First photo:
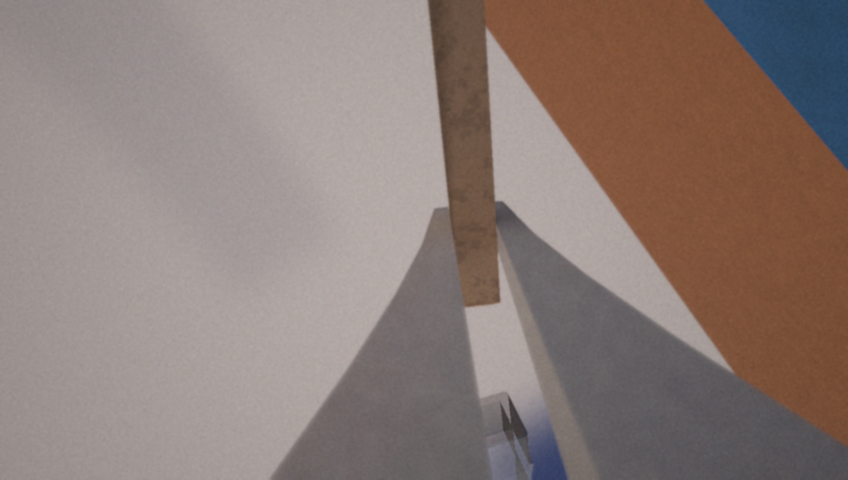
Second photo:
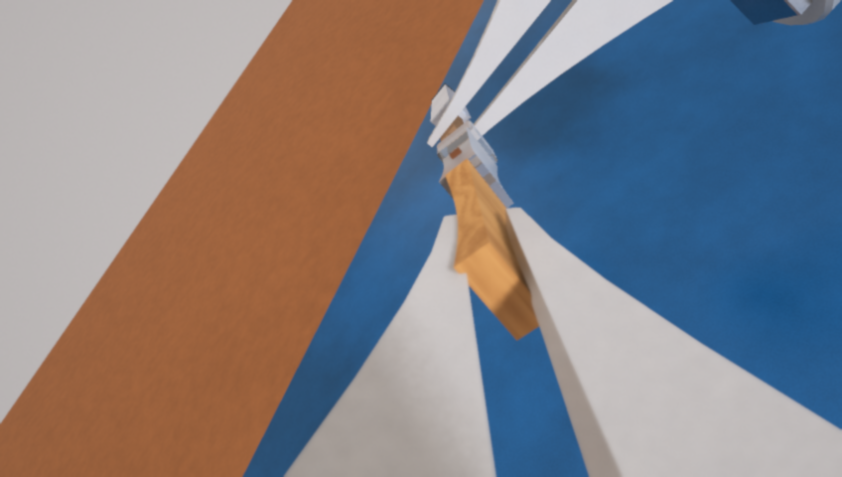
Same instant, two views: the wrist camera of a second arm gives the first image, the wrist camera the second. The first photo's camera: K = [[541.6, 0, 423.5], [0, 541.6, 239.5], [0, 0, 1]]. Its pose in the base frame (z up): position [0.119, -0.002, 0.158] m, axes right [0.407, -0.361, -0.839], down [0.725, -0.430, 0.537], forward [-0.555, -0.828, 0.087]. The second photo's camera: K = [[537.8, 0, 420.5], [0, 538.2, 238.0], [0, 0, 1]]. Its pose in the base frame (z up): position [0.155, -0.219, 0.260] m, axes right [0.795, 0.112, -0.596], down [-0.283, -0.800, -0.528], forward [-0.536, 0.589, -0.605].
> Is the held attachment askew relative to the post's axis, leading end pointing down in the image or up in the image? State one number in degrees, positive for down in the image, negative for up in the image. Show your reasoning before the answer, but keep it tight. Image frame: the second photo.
Leading end at (465, 148)
50 mm back along its center line: (480, 206)
If it were straight, that would be at (478, 194)
The difference has a component of 11.9 px down in the image
At about 5.02 px/mm, that's 11.9 / 5.02 = 2.4 mm
Its rear end leans asin(2.4 / 50) = 3° that way, so its leading end points up in the image
=> -3

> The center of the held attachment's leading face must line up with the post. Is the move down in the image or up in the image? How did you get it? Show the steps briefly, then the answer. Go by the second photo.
Leading end at (465, 148), post at (455, 140)
Gap along the axis ≈ 27.1 mm
Pushed straight on, it lands at (460, 134)
Its miss has a component of 6.7 px up in the image
Scale that way ≈ 3.07 px/mm
Offset = 6.7 / 3.07 = 2.2 mm
=> Down

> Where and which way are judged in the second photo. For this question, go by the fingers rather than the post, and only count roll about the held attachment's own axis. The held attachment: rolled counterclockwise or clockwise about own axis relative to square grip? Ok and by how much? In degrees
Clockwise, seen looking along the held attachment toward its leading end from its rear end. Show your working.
Across its leading end, its midline runs from (448, 161) to (481, 135)
Square in the fingers, that would run from (444, 151) to (485, 146)
So it's rolled about 31° counterclockwise
=> 31° counterclockwise

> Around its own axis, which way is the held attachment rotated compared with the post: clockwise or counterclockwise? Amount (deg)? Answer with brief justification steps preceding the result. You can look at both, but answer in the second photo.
Across its leading end, its midline runs from (448, 161) to (481, 135)
Matched to the post, that would run from (451, 164) to (478, 132)
So it's rolled about 12° clockwise
=> 12° clockwise

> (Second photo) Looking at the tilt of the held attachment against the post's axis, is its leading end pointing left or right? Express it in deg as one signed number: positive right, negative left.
0

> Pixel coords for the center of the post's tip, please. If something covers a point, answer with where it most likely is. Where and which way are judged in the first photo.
(478, 298)

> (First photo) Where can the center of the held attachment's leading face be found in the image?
(488, 419)

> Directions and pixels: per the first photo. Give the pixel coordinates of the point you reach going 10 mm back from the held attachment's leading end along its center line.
(493, 452)

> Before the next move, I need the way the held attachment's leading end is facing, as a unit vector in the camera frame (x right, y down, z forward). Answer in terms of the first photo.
[-0.15, -0.84, -0.53]

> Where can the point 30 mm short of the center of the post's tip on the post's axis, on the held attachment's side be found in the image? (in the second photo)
(459, 158)

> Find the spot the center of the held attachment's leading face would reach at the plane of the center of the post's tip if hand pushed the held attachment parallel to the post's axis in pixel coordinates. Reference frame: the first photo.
(480, 308)
